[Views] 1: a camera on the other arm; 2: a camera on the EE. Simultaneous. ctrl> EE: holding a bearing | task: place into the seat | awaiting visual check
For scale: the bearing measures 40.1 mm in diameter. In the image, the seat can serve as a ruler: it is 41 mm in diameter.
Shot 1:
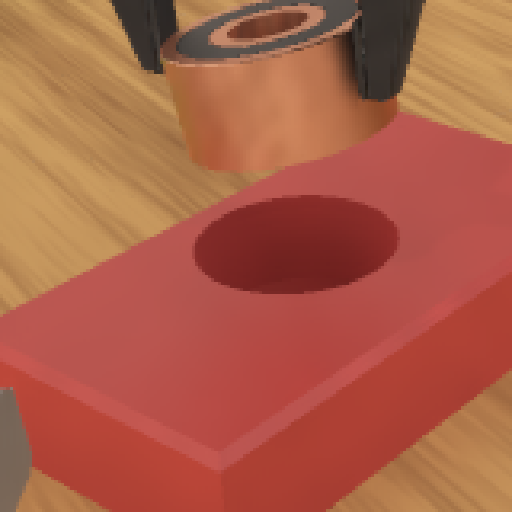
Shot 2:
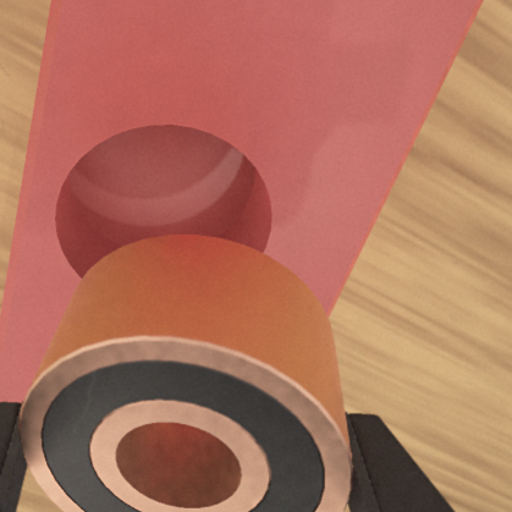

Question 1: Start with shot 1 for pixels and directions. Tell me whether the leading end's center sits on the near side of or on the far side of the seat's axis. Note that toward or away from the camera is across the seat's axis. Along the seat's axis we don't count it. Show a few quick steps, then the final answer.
Shot 1: leading end at (293, 127), seat at (296, 242)
Shot 2: leading end at (195, 347), seat at (163, 225)
Let g be the gap along the axis, d the offset away from shot 1's camera, and s the offset to the right in shot 1
s ≈ 1.4 mm
In shot 1 it looks 21.4 mm out along the axis: 0.88 g + 0.47 d = 21.4
In shot 2 it looks 18.4 mm out along the axis: 0.53 g - 0.74 d - 0.42 s = 18.4
Solving: g = 27.5 mm, d = -6.0 mm
Final answer: near side
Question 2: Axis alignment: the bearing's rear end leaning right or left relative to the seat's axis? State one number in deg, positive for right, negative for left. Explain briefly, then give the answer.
Leading end at (293, 127)
10 mm back along its center line: (280, 76)
If it were straight, that would be at (289, 77)
The difference has a component of 8.4 px left
At about 5.47 px/mm, that's 8.4 / 5.47 = 1.5 mm
Its rear end leans asin(1.5 / 10) = 9° that way, so its leading end points right
Final answer: -9
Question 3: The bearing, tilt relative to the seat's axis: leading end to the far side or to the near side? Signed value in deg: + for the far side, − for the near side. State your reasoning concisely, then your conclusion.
Leading end at (293, 127)
10 mm back along its center line: (280, 76)
If it were straight, that would be at (289, 77)
The difference has a component of 1.8 px to the far side
At about 2.07 px/mm, that's 1.8 / 2.07 = 0.9 mm
Its rear end leans asin(0.9 / 10) = 5° that way, so its leading end points to the near side
Final answer: -5
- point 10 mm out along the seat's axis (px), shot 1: (292, 197)
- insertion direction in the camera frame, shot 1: [0.03, 0.86, 0.51]
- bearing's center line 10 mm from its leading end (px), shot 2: (187, 400)
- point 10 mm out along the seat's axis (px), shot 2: (164, 255)
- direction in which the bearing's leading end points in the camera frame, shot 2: [0.18, -0.44, 0.88]
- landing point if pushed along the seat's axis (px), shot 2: (185, 244)
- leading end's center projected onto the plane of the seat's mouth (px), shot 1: (305, 255)
